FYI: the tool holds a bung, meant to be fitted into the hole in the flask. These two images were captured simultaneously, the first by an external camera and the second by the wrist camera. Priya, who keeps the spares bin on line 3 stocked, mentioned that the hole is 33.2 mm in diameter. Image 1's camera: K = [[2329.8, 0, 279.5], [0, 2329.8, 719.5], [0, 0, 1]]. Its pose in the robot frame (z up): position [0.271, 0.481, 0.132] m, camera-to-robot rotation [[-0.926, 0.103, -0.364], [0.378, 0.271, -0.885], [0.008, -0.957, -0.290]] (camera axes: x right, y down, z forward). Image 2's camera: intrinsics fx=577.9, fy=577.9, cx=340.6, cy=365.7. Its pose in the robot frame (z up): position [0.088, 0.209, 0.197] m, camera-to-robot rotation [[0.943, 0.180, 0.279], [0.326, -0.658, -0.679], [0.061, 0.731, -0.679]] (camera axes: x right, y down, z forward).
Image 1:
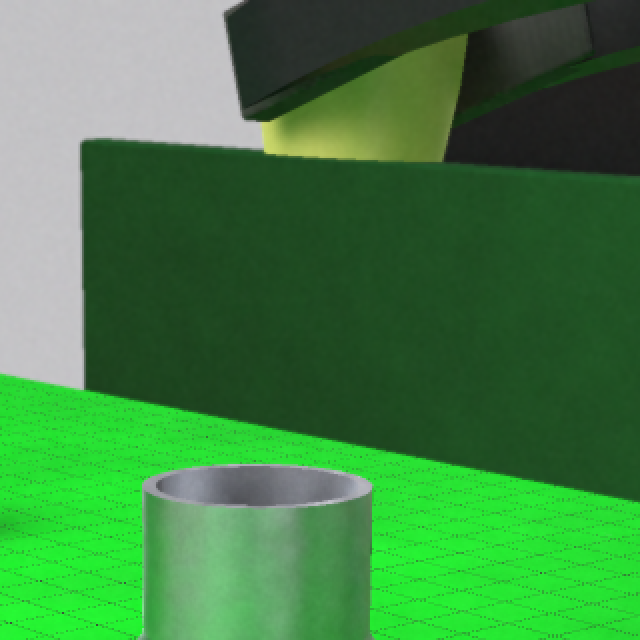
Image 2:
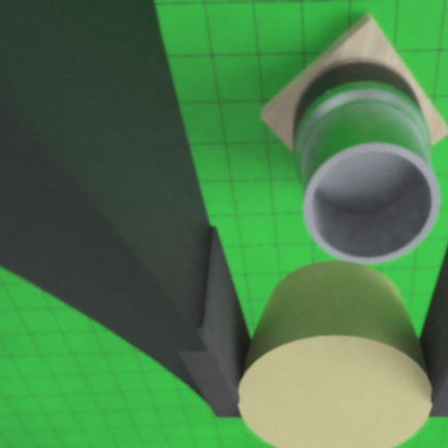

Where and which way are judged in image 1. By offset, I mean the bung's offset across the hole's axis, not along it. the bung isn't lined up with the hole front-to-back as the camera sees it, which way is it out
back, away from the camera
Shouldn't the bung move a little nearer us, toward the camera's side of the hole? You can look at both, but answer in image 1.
Yes
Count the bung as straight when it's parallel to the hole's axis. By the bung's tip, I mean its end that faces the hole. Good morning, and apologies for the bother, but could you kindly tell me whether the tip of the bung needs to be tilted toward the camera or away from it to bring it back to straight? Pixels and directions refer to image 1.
Away
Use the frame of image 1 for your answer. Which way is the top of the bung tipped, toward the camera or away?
away
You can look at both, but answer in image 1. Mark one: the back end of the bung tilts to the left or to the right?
right
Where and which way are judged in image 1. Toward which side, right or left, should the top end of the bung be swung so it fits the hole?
left
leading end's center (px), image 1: (353, 157)
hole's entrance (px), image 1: (257, 485)
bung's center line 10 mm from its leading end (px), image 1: (357, 91)
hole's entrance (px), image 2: (371, 208)
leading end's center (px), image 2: (335, 316)
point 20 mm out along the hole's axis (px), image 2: (379, 252)
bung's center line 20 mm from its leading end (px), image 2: (335, 391)
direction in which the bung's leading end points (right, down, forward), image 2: [-0.01, -0.73, 0.68]
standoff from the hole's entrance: 5.2 cm
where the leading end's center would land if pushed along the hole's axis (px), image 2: (324, 184)
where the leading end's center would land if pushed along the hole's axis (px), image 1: (348, 482)
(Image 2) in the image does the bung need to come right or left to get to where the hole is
right
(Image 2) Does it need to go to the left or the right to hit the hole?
right
